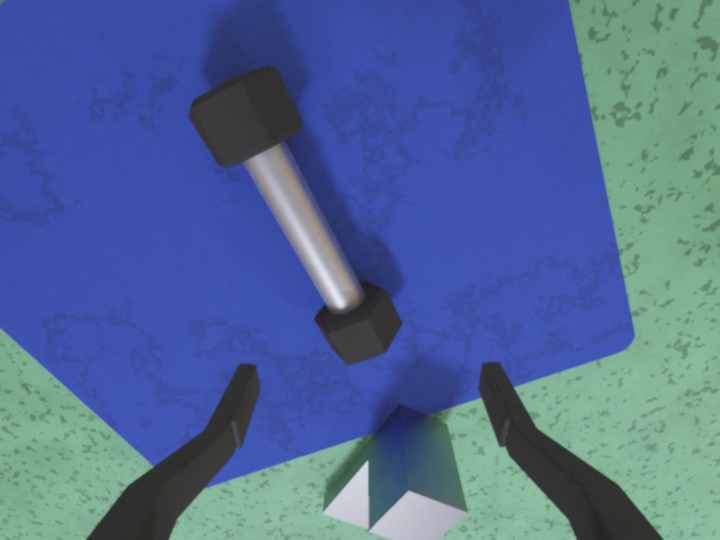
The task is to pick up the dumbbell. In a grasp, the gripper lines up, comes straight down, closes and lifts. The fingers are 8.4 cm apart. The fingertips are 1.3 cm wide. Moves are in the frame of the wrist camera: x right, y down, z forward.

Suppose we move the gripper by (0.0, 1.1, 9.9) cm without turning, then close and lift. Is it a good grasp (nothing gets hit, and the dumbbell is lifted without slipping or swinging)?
No

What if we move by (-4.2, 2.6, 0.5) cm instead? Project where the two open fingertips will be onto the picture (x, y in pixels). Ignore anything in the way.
(157, 440) and (369, 439)

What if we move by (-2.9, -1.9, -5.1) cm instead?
(87, 355) and (426, 353)

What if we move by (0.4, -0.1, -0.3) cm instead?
(267, 376) and (492, 374)
